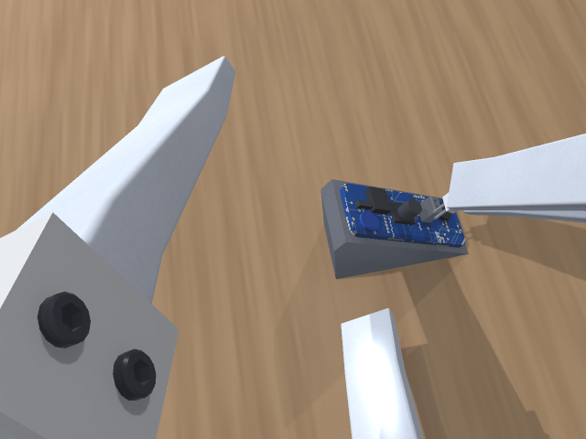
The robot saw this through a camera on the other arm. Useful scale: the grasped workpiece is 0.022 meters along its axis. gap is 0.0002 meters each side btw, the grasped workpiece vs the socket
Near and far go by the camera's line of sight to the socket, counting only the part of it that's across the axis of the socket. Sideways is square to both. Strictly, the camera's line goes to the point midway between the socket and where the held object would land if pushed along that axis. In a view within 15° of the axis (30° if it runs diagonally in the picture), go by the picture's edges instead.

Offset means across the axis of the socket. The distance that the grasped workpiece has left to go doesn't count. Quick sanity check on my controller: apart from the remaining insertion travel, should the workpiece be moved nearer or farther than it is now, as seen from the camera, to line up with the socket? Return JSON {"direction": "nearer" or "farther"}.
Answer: {"direction": "farther"}
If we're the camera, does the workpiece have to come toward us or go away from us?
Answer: away from us
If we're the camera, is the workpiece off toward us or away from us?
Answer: toward us
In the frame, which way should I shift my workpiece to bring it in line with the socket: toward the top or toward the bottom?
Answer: top
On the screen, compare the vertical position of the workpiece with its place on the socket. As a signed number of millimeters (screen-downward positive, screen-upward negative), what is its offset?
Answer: +3 mm
